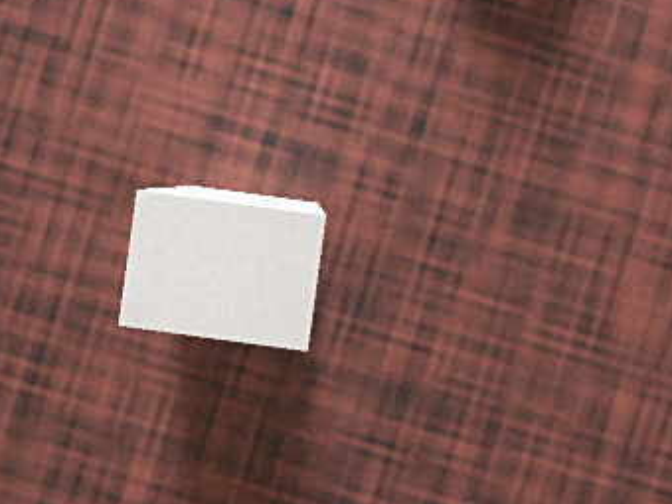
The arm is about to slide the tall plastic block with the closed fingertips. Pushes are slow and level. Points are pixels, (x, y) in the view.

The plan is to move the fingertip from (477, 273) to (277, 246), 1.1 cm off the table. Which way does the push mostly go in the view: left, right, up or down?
left

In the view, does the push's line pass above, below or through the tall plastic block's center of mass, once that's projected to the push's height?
Through it

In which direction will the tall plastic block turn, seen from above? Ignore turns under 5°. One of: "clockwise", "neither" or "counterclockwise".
neither
